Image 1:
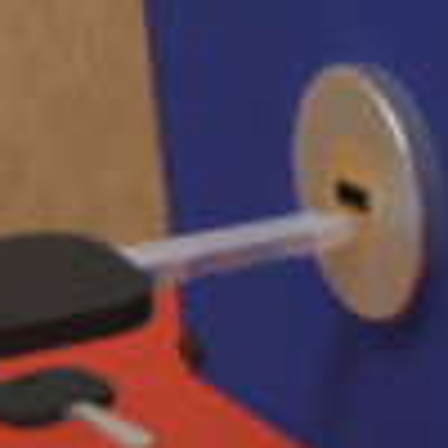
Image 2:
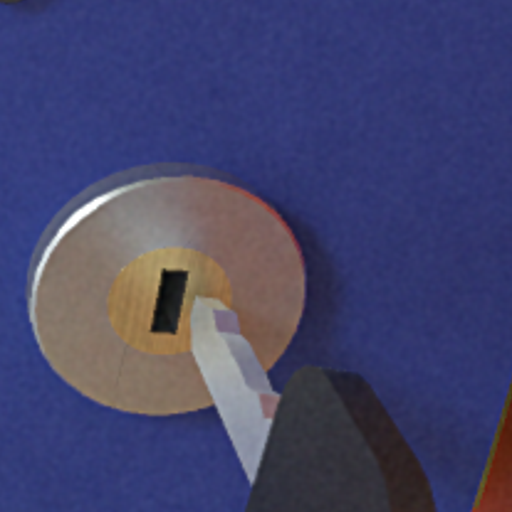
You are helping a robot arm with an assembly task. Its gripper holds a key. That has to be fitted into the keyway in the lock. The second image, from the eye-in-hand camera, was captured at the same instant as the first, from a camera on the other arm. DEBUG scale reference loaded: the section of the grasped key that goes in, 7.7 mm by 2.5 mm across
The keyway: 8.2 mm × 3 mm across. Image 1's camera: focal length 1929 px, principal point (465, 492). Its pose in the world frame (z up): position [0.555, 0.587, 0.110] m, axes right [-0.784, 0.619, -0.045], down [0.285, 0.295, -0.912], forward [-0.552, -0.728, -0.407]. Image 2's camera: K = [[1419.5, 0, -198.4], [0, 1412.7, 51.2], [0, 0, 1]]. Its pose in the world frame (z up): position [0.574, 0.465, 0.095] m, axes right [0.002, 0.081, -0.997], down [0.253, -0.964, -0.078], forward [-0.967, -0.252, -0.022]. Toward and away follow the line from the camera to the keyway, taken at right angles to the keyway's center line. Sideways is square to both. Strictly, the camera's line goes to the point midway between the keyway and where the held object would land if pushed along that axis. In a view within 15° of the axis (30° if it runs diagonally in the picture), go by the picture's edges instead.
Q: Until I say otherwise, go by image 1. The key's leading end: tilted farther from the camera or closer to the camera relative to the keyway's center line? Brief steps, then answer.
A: Leading end at (346, 228)
30 mm back along its center line: (114, 273)
If it were straight, that would be at (111, 278)
The difference has a component of 4.0 px closer to the camera
At about 3.09 px/mm, that's 4.0 / 3.09 = 1.3 mm
Its rear end leans asin(1.3 / 30) = 2° that way, so its leading end points farther from the camera
Answer: Farther

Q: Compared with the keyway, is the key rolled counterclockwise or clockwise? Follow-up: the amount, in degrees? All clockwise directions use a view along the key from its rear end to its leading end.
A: 4° clockwise

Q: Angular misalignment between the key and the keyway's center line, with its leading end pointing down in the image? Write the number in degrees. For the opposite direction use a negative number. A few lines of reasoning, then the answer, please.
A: Leading end at (346, 228)
30 mm back along its center line: (114, 273)
If it were straight, that would be at (111, 278)
The difference has a component of 4.5 px up in the image
At about 9.1 px/mm, that's 4.5 / 9.1 = 0.5 mm
Its rear end leans asin(0.5 / 30) = 1° that way, so its leading end points down in the image
Answer: 1
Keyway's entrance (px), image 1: (352, 196)
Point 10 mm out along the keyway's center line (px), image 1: (277, 212)
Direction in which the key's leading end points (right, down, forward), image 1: [0.82, -0.24, 0.51]
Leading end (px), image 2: (204, 306)
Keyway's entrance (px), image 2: (169, 301)
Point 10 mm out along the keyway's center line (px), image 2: (192, 351)
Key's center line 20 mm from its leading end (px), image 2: (254, 407)
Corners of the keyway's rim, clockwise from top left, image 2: (162, 268), (189, 270), (176, 334), (149, 332)
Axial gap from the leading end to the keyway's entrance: 1.3 mm
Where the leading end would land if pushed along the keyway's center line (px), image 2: (201, 300)
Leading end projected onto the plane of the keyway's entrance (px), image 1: (356, 226)

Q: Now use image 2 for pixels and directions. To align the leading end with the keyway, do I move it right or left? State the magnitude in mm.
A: 3.2 mm left

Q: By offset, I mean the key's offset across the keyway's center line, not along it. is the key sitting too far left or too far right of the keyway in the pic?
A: too far right
